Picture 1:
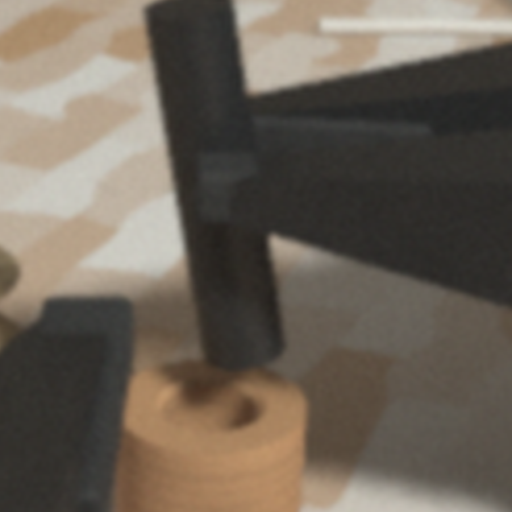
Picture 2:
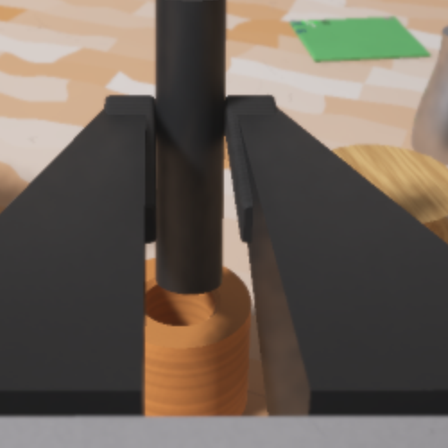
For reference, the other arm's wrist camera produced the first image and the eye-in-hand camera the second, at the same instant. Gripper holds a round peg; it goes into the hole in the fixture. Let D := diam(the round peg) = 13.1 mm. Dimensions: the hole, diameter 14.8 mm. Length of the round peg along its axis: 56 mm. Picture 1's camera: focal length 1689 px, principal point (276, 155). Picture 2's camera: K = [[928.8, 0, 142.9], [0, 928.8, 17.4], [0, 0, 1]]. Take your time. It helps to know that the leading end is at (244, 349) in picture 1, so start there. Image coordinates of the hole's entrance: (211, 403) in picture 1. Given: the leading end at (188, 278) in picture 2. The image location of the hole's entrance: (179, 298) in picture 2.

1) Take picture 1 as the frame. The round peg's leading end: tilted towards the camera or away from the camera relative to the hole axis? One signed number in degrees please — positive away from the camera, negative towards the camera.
1
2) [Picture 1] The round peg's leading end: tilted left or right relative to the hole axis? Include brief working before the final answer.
Leading end at (244, 349)
50 mm back along its center line: (194, 44)
If it were straight, that would be at (255, 40)
The difference has a component of 60.5 px left
At about 7.06 px/mm, that's 60.5 / 7.06 = 8.6 mm
Its back end leans asin(8.6 / 50) = 10° that way, so its leading end points right
=> right
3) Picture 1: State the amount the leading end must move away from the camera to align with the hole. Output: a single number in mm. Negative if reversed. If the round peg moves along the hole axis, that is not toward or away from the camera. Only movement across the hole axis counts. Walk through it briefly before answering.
Picture 1: leading end at (244, 349), hole at (211, 403)
Picture 2: leading end at (188, 278), hole at (179, 298)
Let g be the gap along the axis, d the offset away from picture 1's camera, and s the offset to the right in picture 1
s ≈ 4.8 mm
In picture 1 it looks 8.3 mm out along the axis: 0.86 g + 0.5 d - 0.01 s = 8.3
In picture 2 it looks 1.9 mm across the axis (right is positive): 1.0 d - 0.03 s = 1.9
Solving: g = 8.5 mm, d = 2.0 mm
=> -2.0
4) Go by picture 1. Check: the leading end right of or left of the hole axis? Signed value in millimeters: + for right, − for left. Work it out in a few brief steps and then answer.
Leading end at (244, 349), hole at (211, 403)
Gap along the axis ≈ 8.5 mm
Pushed straight in, it lands at (242, 398)
Its miss has a component of 30.9 px right
Scale that way ≈ 6.5 px/mm
Offset = 30.9 / 6.5 = 4.8 mm
=> 4.8
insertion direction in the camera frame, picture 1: [-0.04, 0.93, 0.37]
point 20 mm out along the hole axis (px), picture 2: (179, 213)
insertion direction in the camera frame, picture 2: [0.01, 0.93, 0.36]
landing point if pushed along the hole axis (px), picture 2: (188, 314)
